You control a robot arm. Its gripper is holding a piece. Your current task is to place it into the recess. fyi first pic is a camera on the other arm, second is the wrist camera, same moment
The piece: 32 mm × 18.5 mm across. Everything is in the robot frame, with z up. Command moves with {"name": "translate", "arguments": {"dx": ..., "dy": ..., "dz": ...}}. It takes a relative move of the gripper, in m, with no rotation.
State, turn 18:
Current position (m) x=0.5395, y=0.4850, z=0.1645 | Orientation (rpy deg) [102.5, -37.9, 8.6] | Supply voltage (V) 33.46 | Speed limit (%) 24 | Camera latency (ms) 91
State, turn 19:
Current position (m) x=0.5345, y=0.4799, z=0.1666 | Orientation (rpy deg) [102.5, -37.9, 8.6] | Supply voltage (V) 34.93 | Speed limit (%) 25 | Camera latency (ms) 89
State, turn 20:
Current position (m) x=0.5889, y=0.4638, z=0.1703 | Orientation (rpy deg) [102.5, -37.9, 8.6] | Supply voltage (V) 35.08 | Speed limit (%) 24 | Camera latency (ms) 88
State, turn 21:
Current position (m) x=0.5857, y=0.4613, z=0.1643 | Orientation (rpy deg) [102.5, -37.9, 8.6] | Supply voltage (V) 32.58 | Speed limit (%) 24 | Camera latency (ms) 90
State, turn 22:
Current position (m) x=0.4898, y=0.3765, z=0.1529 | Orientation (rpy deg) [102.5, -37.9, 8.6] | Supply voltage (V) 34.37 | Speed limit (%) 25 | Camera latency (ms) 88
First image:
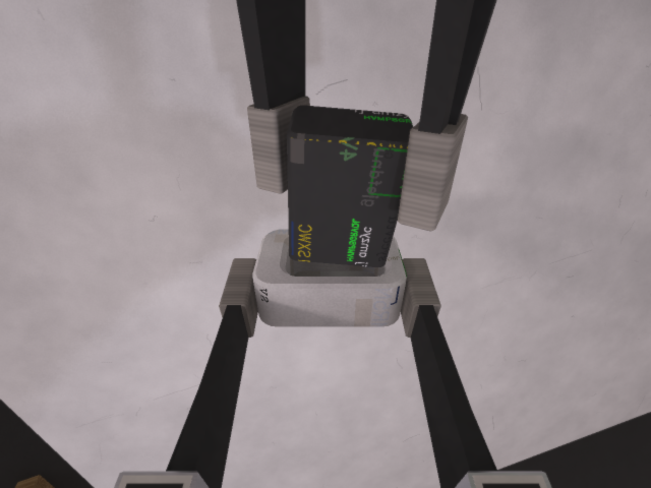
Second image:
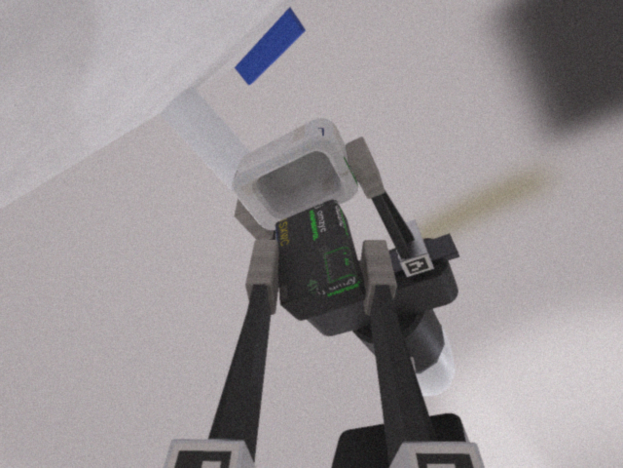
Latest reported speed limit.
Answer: 25%
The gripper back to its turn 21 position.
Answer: {"name": "translate", "arguments": {"dx": 0.0959, "dy": 0.0848, "dz": 0.0114}}
